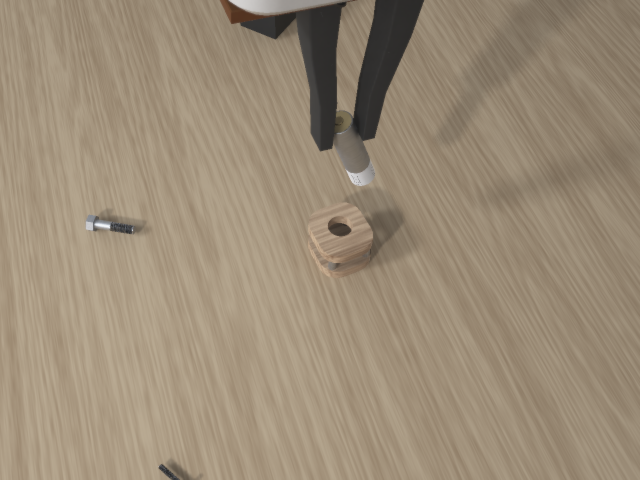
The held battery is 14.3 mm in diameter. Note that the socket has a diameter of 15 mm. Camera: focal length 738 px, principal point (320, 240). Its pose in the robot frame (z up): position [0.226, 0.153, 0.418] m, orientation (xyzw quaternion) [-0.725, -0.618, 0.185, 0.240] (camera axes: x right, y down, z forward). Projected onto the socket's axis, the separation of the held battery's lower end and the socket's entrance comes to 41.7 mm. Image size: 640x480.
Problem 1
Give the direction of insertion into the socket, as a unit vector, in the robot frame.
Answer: [0.00, 0.00, -1.00]

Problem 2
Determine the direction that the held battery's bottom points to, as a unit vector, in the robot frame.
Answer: [-0.07, 0.33, -0.94]

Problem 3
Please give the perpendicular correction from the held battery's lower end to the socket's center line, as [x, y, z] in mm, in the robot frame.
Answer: [2.7, -10.9, 0.0]

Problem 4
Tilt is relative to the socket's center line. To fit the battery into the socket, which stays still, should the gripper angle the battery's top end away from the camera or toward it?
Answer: Angle the top end 9 degrees away from the camera.

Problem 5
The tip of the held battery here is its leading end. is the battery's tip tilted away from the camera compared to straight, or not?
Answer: yes

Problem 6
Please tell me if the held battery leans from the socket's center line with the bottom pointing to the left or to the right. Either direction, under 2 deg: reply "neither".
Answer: right

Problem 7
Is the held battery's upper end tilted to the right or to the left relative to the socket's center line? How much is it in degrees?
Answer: 17 deg left

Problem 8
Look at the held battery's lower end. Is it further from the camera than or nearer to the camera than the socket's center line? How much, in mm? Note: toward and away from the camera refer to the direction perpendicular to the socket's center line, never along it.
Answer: 5.5 mm further

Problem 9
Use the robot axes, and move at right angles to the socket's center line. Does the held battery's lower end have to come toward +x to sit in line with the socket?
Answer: yes
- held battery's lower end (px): (362, 175)
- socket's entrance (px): (340, 226)
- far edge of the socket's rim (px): (341, 216)
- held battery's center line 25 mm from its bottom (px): (351, 149)
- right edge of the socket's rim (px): (352, 227)
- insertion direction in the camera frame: [-0.03, 0.58, 0.82]
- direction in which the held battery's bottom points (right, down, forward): [0.29, 0.45, 0.84]
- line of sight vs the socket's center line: 37 deg
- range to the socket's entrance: 43.9 cm
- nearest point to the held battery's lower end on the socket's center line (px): (344, 180)
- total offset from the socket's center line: 11.3 mm
